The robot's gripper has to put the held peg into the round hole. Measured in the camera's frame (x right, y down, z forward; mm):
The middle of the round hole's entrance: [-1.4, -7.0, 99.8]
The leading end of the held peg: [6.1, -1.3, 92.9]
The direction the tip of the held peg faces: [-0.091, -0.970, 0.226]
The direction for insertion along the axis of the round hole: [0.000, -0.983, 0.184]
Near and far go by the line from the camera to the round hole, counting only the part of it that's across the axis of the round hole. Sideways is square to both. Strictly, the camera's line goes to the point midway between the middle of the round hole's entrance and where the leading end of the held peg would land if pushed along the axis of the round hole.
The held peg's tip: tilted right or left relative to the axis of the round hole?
Left
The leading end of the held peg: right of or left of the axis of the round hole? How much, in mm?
8 mm right
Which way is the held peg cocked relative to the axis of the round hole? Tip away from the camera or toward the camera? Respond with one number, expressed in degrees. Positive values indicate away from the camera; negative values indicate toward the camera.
2
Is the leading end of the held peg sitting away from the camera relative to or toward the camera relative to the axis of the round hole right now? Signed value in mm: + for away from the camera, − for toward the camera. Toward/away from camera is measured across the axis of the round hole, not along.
-6
